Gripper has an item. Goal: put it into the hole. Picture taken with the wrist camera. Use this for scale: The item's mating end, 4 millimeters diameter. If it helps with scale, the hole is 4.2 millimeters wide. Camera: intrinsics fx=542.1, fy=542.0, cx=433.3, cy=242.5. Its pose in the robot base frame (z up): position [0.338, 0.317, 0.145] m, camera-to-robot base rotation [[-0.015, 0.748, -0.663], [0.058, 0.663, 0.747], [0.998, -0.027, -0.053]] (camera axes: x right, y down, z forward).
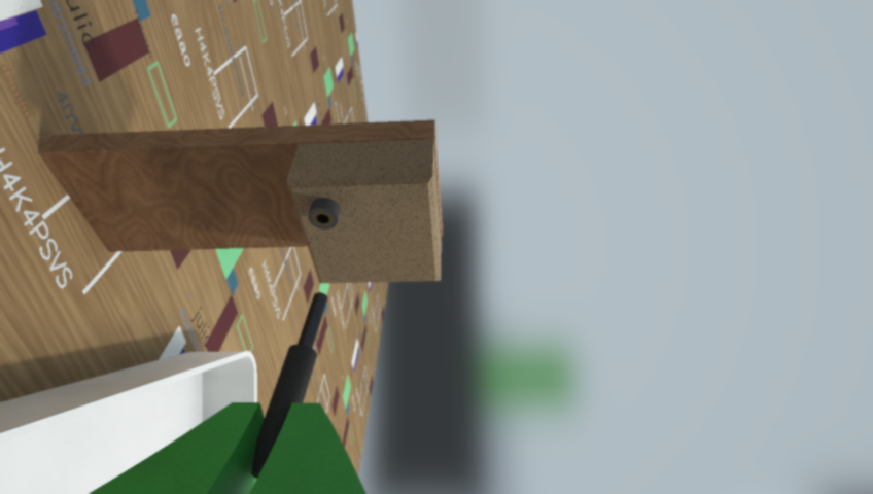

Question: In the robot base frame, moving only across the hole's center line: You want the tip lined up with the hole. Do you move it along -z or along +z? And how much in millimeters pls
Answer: -z, 4.9 mm

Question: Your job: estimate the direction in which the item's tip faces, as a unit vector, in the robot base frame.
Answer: [-0.99, 0.04, 0.10]

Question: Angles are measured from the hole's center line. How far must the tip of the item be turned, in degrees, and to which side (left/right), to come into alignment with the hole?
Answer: 5 degrees, left

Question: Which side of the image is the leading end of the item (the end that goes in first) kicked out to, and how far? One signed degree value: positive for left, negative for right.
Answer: -5°

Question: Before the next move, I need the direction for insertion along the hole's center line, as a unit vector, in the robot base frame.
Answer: [-1.00, 0.04, 0.00]

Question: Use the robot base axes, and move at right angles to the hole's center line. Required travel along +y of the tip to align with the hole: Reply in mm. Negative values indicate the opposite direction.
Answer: 1.2

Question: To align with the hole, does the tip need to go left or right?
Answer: left

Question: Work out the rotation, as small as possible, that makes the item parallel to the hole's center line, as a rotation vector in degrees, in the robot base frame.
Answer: [0, -6, 0]

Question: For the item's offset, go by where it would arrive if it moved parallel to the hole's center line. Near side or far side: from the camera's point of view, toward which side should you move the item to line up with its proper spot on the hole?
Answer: Far side

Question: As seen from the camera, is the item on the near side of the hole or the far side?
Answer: near

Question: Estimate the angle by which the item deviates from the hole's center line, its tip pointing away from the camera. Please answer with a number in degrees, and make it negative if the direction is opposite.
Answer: -2

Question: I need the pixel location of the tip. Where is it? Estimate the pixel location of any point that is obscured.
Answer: (321, 295)

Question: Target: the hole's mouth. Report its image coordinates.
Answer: (322, 218)

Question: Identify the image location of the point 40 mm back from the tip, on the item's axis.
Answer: (275, 437)

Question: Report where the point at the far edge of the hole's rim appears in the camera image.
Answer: (322, 223)

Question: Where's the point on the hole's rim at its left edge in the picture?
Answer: (316, 217)

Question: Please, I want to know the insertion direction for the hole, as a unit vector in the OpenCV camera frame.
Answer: [0.02, -0.72, 0.69]

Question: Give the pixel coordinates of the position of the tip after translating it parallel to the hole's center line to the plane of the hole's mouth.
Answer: (337, 215)
